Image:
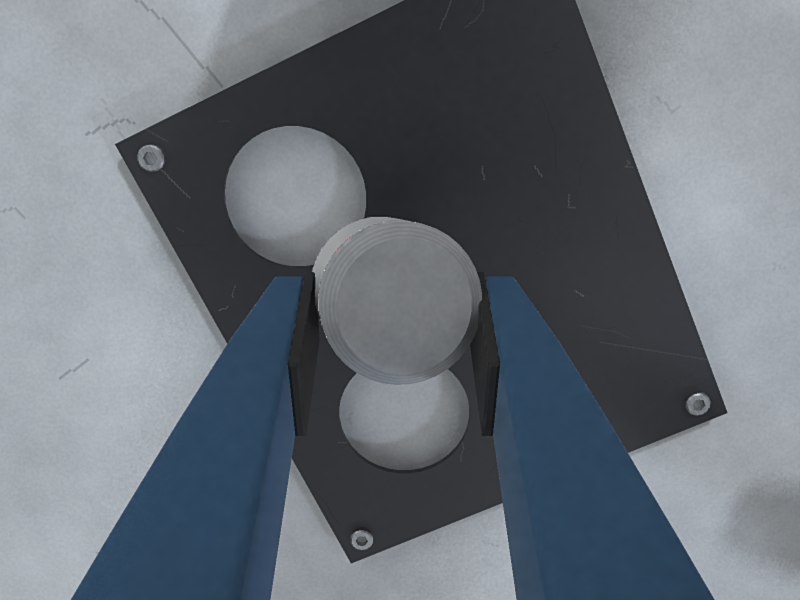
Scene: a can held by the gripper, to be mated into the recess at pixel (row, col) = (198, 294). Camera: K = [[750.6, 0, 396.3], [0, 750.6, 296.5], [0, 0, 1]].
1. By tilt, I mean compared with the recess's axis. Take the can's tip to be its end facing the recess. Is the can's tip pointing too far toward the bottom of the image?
Yes
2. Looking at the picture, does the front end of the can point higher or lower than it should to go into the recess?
lower
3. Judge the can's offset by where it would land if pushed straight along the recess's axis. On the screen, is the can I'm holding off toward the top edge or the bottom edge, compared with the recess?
bottom
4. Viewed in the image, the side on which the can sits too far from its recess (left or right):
Right
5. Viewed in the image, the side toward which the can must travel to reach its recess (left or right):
Left
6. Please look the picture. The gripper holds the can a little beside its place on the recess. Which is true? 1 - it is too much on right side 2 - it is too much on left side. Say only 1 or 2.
1
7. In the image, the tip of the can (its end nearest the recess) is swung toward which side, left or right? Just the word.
left
